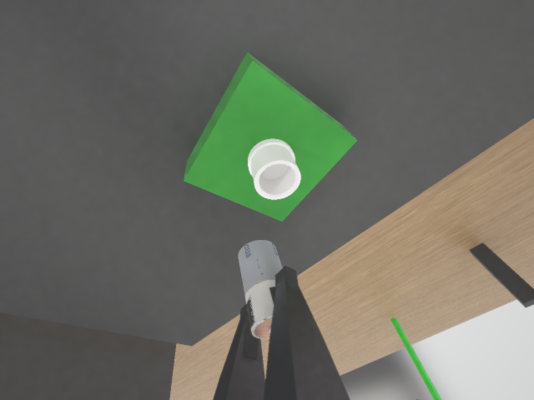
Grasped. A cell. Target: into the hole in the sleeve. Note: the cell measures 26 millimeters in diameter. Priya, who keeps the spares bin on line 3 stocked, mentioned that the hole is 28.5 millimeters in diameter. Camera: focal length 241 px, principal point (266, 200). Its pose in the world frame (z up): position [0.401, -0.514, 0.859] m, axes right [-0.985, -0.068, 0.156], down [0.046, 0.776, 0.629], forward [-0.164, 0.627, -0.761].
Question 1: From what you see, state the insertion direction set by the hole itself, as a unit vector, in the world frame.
[0.00, 0.00, -1.00]
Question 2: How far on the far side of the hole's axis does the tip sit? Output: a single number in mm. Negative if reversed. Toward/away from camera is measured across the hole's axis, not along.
21
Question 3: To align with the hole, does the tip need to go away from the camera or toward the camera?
toward
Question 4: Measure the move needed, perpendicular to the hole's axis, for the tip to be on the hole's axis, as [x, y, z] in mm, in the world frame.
[-20.4, -26.7, 0.0]
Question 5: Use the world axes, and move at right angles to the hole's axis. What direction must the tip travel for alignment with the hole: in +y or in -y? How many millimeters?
-y, 27 mm
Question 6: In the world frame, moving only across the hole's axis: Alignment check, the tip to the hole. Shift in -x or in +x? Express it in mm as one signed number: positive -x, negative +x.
20
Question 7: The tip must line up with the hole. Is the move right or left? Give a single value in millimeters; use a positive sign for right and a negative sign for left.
26
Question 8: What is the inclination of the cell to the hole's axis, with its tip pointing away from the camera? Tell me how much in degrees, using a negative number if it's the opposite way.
0
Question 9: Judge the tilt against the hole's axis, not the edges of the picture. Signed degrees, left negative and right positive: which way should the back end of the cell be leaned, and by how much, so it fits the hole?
-4°
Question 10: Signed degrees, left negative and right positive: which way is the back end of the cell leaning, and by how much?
+4°
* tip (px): (257, 252)
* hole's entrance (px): (277, 181)
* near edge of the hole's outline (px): (275, 165)
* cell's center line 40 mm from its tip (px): (271, 308)
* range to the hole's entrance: 18.5 cm
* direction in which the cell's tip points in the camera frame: [-0.23, -0.61, 0.76]
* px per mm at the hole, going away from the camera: 1.1
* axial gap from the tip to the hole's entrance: 45 mm
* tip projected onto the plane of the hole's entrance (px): (250, 208)
